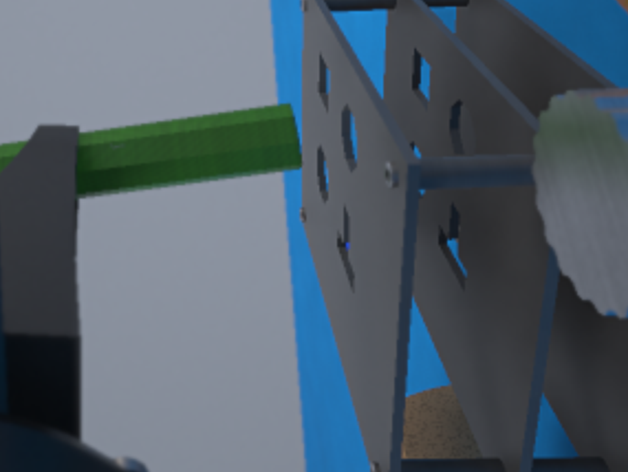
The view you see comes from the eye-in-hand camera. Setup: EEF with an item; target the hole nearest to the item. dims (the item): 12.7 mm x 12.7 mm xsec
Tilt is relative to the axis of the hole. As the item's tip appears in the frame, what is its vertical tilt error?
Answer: Tip tilted up

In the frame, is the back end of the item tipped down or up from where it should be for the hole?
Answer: down

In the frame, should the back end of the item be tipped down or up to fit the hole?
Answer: up

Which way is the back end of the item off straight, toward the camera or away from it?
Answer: Away from the camera, by 4°.

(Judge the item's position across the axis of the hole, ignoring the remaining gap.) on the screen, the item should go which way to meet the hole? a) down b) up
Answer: a

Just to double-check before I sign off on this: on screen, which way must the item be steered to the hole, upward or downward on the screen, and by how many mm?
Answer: Downward, 0.9 mm
